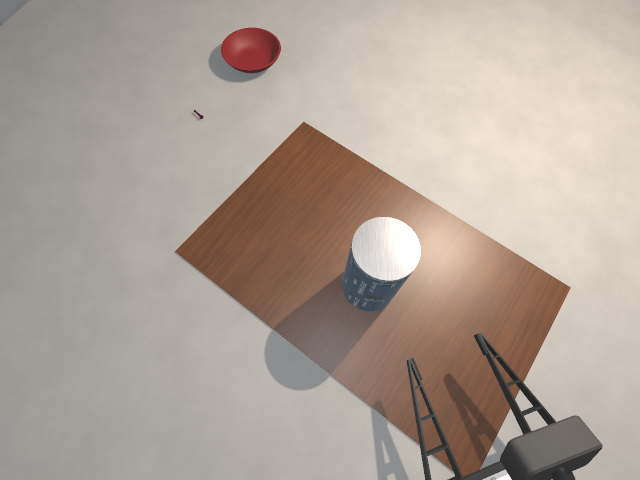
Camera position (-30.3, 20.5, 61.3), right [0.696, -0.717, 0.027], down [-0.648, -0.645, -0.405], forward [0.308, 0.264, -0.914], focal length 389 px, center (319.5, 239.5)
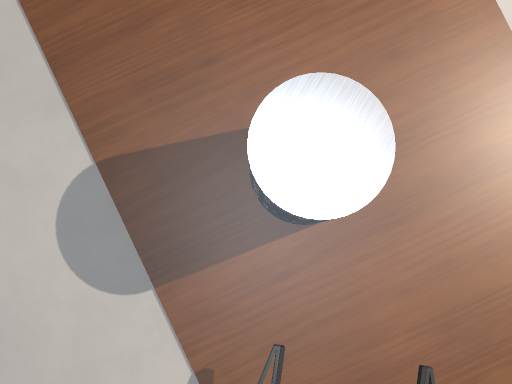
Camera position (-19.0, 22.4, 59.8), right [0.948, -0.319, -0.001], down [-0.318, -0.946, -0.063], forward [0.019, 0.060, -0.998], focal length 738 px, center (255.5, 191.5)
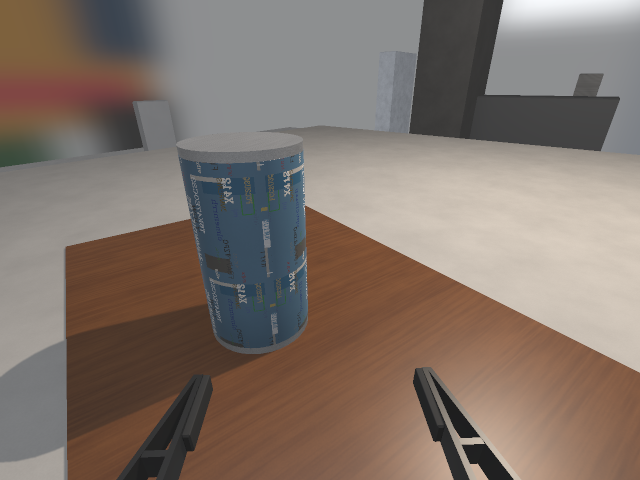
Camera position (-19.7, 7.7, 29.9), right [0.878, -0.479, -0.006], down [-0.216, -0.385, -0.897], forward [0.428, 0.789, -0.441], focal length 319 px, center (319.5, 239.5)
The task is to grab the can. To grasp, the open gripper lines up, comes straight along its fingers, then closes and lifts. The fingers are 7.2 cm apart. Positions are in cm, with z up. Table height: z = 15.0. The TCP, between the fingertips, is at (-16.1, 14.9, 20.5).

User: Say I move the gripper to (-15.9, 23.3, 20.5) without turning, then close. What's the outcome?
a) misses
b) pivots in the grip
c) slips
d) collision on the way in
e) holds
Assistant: c
